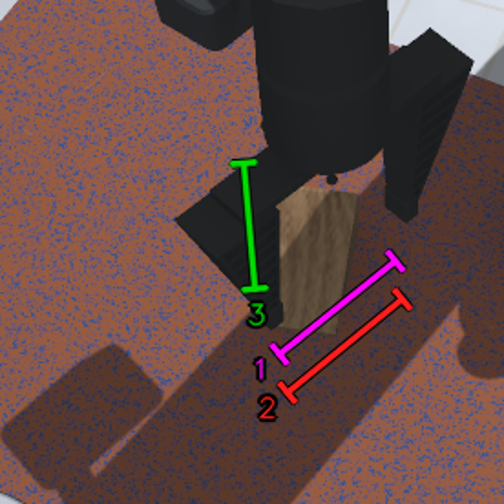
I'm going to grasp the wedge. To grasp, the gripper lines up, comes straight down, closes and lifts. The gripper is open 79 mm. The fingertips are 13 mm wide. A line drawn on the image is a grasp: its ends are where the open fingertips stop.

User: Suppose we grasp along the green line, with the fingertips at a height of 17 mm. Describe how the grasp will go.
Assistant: The fingers miss it, and close on air.
